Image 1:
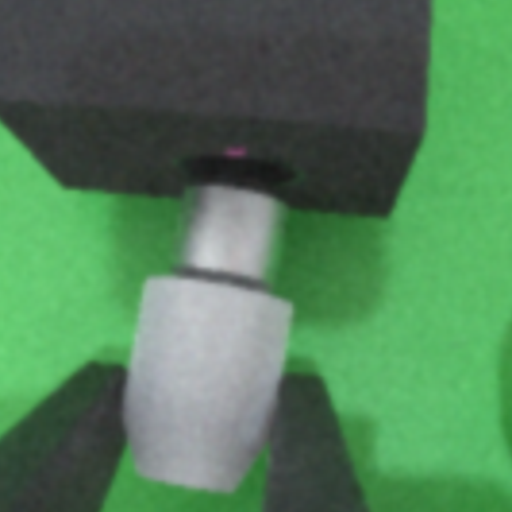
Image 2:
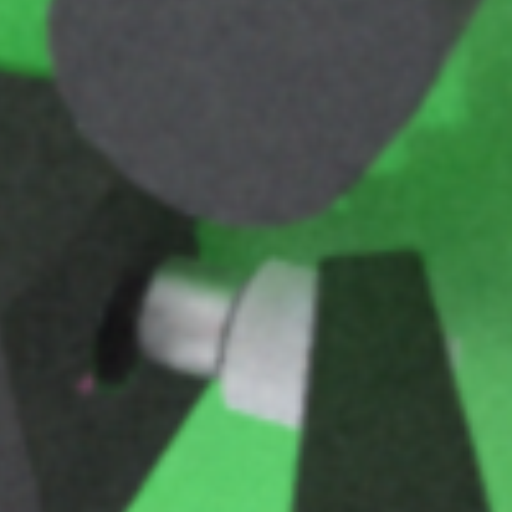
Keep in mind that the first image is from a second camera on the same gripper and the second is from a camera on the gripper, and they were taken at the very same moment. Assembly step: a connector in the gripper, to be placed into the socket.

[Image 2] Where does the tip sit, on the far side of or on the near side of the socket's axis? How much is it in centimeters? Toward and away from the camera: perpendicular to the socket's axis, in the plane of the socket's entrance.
0.5 cm to the far side
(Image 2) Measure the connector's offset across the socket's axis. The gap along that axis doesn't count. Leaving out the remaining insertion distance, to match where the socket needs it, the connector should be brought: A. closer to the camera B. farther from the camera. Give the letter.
A
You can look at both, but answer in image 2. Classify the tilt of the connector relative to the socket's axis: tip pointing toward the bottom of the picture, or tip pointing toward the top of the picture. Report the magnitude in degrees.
3° up
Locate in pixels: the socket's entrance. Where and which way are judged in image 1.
(239, 170)
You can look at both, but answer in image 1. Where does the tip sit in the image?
(238, 185)
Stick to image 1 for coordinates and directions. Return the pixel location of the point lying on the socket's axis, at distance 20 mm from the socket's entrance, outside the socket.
(222, 334)
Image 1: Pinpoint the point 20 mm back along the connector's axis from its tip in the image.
(210, 341)
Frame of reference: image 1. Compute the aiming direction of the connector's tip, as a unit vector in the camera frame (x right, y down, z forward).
[0.18, -0.98, 0.12]
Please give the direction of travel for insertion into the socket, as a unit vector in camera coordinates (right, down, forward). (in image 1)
[0.11, -0.99, 0.13]
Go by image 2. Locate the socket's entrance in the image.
(123, 331)
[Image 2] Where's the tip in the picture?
(150, 303)
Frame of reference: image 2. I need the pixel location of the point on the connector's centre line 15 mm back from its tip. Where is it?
(262, 336)
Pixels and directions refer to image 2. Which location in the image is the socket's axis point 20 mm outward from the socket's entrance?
(277, 368)
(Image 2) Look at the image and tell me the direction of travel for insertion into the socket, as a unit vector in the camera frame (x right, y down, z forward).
[-0.92, -0.13, 0.38]
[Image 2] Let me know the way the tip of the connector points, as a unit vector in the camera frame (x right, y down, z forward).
[-0.92, -0.20, 0.35]
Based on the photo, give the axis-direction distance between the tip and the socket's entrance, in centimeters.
0.0
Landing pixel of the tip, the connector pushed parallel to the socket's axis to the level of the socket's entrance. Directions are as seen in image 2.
(147, 302)
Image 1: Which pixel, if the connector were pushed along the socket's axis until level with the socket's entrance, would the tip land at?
(239, 181)
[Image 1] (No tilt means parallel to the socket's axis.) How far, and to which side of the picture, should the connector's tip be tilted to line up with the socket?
4° to the left
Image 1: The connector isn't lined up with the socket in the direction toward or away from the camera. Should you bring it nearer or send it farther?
Nearer
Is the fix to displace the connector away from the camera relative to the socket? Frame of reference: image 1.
No
